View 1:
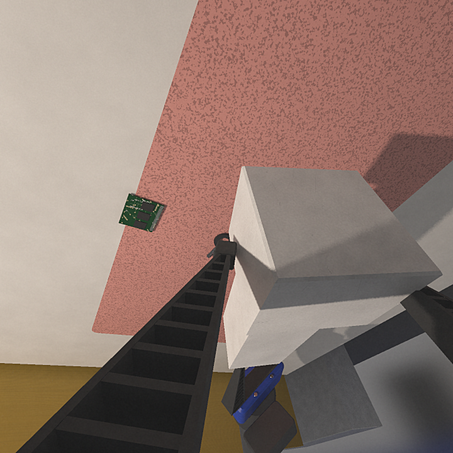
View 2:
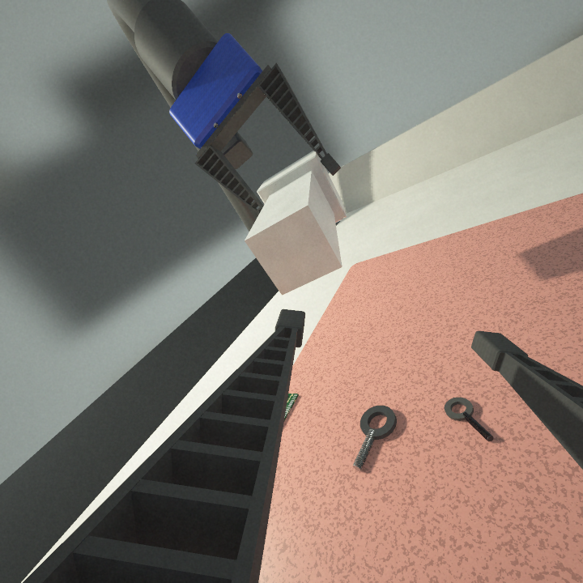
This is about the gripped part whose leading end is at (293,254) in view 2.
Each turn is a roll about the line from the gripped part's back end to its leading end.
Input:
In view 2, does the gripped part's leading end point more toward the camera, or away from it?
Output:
Toward

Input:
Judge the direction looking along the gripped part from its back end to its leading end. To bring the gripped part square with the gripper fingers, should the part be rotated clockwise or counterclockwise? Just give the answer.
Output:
Clockwise

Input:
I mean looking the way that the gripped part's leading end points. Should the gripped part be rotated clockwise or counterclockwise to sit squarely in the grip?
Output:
Clockwise

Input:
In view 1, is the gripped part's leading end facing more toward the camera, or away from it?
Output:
Away

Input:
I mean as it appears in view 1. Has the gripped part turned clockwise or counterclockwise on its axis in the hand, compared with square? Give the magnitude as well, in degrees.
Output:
Counterclockwise, 14 degrees

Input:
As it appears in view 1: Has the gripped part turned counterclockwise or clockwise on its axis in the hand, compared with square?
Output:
Counterclockwise
